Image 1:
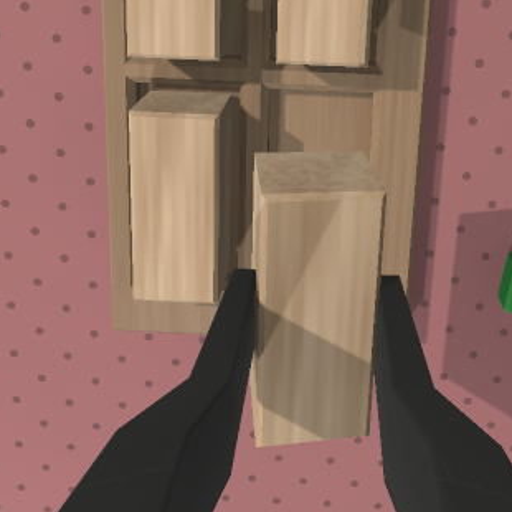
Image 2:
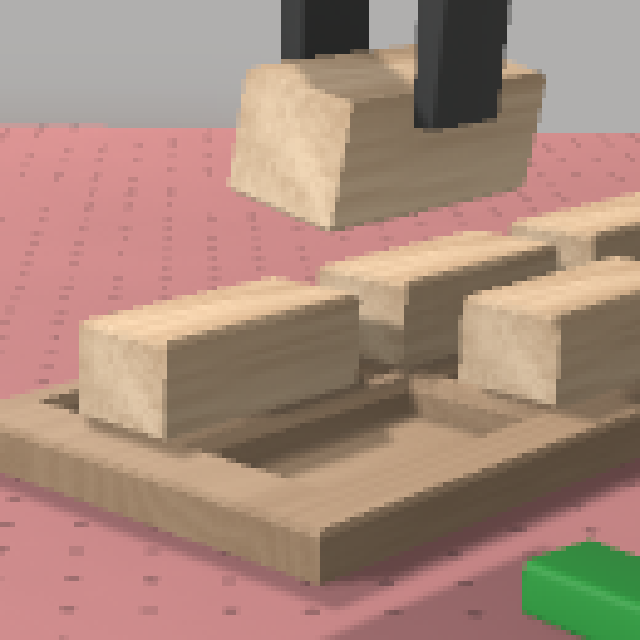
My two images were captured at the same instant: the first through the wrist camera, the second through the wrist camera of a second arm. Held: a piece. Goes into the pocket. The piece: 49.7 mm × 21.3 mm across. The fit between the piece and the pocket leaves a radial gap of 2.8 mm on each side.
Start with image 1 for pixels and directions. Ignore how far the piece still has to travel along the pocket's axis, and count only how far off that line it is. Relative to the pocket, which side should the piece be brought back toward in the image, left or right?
Right
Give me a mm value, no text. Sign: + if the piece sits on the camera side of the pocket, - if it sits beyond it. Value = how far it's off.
1.8
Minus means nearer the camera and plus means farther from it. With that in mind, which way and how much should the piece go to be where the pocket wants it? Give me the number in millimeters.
+1.8 mm
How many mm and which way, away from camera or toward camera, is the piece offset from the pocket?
1.8 mm toward the camera.
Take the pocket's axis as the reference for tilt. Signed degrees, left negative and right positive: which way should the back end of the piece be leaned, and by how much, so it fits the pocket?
-10°
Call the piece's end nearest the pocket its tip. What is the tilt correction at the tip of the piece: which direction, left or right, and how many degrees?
Right, 10°
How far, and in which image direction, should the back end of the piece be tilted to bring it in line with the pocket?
10° to the left
